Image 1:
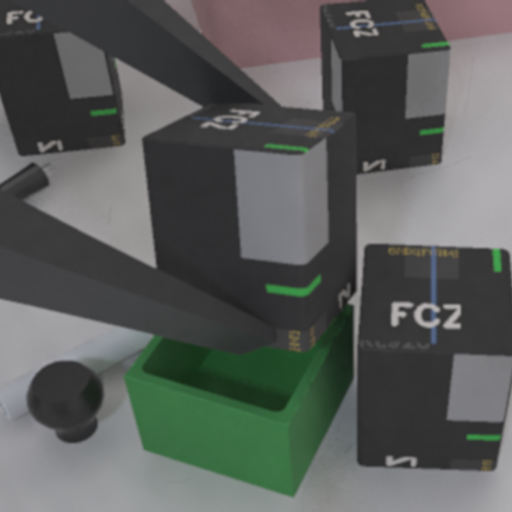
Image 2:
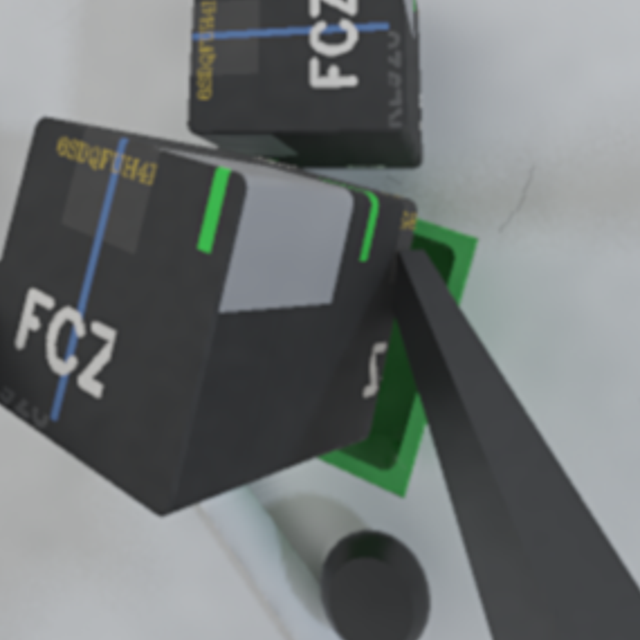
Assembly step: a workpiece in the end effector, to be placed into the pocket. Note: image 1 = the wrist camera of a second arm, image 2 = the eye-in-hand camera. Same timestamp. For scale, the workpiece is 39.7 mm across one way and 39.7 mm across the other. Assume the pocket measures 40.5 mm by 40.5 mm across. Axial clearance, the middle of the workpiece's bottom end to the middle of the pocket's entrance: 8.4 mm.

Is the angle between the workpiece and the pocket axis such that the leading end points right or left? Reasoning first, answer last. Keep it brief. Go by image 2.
Leading end at (294, 283)
30 mm back along its center line: (187, 287)
If it were straight, that would be at (250, 284)
The difference has a component of 66.6 px left
At about 6.56 px/mm, that's 66.6 / 6.56 = 10.2 mm
Its back end leans asin(10.2 / 30) = 20° that way, so its leading end points right
Answer: right
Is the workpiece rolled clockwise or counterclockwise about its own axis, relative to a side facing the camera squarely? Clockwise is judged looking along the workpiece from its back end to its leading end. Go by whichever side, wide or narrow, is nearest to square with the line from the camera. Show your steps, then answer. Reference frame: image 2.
Across its leading end, its midline runs from (269, 391) to (318, 176)
Square to the camera, that would run from (301, 400) to (288, 174)
So it's rolled about 20° clockwise
Answer: clockwise
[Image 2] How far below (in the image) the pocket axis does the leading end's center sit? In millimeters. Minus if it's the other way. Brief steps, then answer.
Leading end at (294, 283), pocket at (318, 316)
Gap along the axis ≈ 8.4 mm
Pushed straight in, it lands at (303, 282)
Its miss has a component of 33.8 px up in the image
Scale that way ≈ 5.6 px/mm
Offset = 33.8 / 5.6 = 6.0 mm
Answer: -6.0
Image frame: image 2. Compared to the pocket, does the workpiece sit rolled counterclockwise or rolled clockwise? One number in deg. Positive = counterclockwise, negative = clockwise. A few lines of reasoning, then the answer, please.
Across its leading end, its midline runs from (269, 391) to (318, 176)
Matched to the pocket, that would run from (265, 389) to (322, 177)
So it's rolled about 3° counterclockwise
Answer: 3
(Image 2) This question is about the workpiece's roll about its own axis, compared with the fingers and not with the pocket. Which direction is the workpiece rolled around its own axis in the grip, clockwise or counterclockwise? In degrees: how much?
clockwise, 19°
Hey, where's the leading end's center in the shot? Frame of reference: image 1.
(264, 309)
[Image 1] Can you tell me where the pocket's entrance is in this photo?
(243, 338)
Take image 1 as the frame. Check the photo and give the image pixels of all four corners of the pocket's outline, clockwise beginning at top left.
(210, 271), (341, 307), (281, 414), (138, 371)
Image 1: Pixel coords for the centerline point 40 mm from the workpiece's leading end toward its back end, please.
(256, 162)
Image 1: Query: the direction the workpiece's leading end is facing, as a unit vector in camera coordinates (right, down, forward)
[-0.02, 0.89, 0.45]
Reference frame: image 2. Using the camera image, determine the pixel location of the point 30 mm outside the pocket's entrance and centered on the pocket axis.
(282, 325)
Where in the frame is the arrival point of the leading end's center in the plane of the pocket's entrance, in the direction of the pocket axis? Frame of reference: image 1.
(266, 331)
